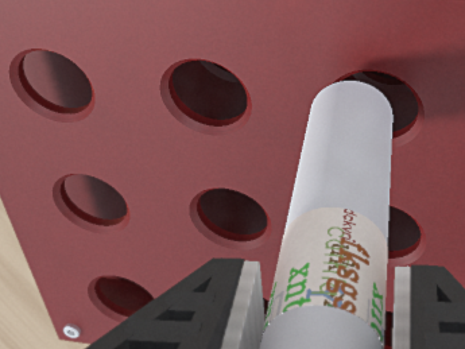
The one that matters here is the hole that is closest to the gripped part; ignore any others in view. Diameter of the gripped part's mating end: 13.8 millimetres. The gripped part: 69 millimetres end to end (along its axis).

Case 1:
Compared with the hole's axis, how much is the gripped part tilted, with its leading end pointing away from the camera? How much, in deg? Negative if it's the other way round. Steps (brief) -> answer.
Leading end at (351, 113)
30 mm back along its center line: (337, 229)
If it were straight, that would be at (310, 248)
The difference has a component of 22.7 px toward the camera
At about 4.89 px/mm, that's 22.7 / 4.89 = 4.6 mm
Its rear end leans asin(4.6 / 30) = 9° that way, so its leading end points away from the camera
Final answer: 9
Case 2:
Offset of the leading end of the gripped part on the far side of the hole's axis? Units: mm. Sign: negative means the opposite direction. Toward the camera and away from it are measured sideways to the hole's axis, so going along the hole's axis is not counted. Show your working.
Leading end at (351, 113), hole at (374, 110)
Gap along the axis ≈ 6.0 mm
Pushed straight in, it lands at (358, 92)
Its miss has a component of 13.5 px toward the camera
Scale that way ≈ 4.43 px/mm
Offset = 13.5 / 4.43 = 3.0 mm
Final answer: -3.0
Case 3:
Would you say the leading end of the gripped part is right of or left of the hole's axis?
left
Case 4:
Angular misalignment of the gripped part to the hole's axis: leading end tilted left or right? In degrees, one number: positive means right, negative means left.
-5
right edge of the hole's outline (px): (416, 123)
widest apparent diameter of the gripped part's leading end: 74 px
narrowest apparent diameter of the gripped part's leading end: 62 px
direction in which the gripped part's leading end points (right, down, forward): [0.09, -0.45, 0.89]
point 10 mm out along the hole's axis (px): (363, 148)
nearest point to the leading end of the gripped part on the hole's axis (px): (368, 132)
